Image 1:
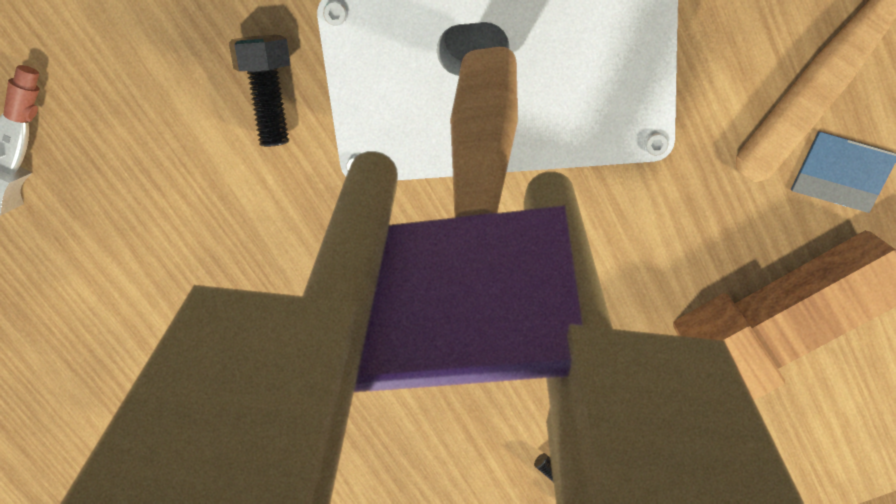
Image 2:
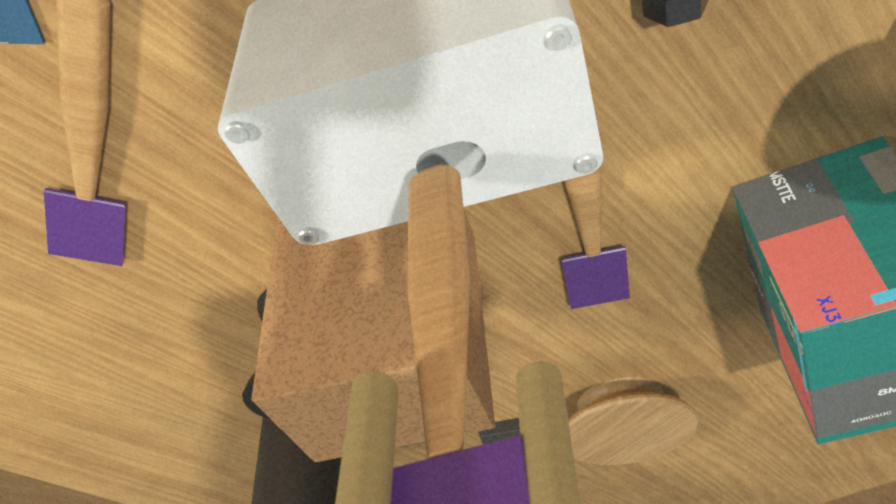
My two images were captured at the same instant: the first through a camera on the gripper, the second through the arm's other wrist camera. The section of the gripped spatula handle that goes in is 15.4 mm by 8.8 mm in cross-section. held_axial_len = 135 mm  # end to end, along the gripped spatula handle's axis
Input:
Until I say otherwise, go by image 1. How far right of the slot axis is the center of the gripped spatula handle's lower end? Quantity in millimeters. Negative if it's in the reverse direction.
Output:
4.8

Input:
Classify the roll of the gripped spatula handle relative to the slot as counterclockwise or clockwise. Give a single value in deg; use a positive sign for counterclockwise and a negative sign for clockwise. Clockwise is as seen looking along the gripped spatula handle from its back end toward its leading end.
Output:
3

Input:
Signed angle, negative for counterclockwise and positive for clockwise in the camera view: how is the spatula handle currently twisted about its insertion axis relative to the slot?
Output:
-3°

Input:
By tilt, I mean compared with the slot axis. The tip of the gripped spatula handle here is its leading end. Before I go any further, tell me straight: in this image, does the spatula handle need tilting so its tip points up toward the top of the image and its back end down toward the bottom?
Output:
No

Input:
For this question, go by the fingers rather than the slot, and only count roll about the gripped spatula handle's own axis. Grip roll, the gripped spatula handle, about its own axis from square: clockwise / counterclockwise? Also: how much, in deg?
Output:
counterclockwise, 15°

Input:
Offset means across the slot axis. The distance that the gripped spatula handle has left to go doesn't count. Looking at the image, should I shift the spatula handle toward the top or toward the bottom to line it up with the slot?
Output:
Shift it toward the top of the image.

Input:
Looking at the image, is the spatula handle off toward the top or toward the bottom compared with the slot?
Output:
It's off toward the bottom of the image.

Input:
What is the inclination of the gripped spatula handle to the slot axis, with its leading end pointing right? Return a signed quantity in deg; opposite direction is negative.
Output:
1

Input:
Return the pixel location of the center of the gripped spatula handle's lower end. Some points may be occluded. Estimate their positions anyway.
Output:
(489, 60)

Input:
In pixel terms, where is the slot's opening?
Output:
(473, 49)

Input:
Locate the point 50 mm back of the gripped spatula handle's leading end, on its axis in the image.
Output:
(483, 123)

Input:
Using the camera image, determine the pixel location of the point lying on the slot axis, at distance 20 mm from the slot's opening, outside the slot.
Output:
(470, 57)

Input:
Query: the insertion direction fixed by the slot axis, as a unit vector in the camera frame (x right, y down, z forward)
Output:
[0.05, -0.37, 0.93]

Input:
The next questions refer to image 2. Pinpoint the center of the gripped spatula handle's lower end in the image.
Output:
(434, 174)

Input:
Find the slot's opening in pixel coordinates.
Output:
(450, 163)

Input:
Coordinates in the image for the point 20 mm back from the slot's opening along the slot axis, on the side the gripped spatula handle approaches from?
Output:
(455, 211)

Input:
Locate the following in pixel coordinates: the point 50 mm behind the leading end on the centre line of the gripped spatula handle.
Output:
(438, 292)

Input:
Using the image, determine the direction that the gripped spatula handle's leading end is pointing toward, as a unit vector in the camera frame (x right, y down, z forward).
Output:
[-0.04, -0.64, 0.77]

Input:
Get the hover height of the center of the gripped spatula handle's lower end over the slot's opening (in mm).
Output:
6.0 mm

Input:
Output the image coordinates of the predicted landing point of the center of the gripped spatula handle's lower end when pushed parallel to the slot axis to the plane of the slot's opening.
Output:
(433, 160)

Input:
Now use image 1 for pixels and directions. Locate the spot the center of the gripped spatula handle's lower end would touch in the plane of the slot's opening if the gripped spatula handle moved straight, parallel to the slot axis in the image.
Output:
(489, 57)

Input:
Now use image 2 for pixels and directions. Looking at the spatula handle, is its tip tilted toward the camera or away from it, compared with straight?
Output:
away

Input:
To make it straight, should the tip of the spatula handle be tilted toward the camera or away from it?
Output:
The tip should be tilted 9° toward the camera.
